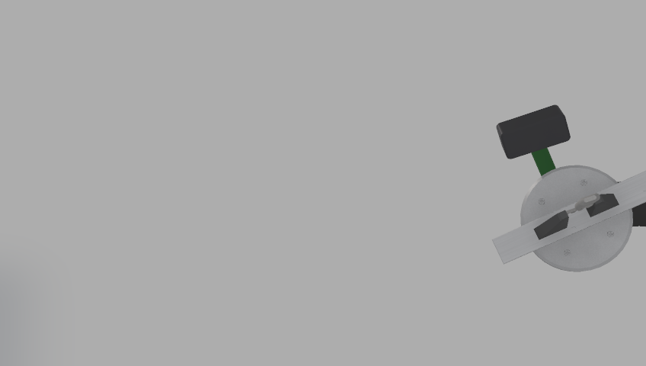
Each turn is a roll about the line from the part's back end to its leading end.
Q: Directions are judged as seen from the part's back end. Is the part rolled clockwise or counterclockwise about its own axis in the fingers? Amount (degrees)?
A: 5° counterclockwise
